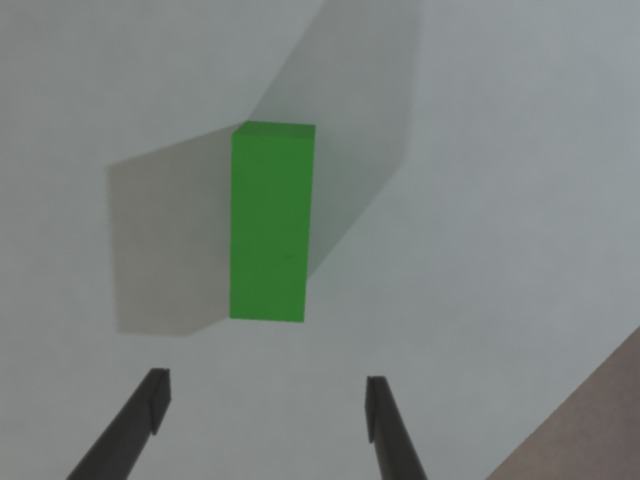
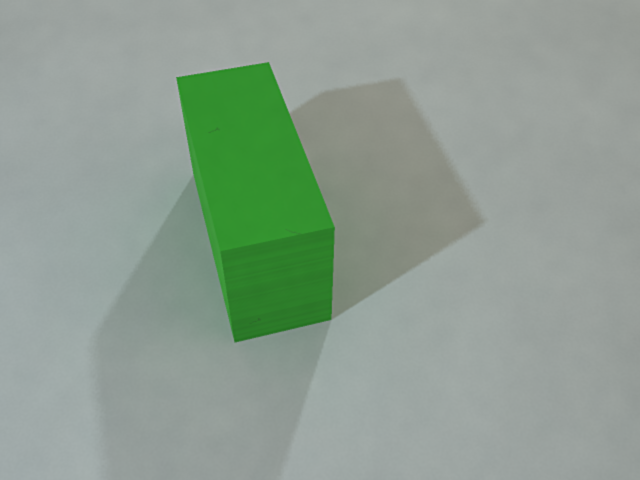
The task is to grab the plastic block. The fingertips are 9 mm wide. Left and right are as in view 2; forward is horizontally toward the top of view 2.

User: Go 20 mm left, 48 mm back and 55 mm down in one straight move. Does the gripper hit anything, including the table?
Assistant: No.
